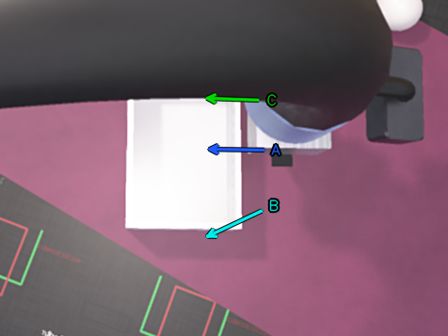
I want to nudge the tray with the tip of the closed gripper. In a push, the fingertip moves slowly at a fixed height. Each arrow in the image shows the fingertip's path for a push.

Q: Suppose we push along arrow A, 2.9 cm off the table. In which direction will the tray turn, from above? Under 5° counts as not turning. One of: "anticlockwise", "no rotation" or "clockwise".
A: no rotation
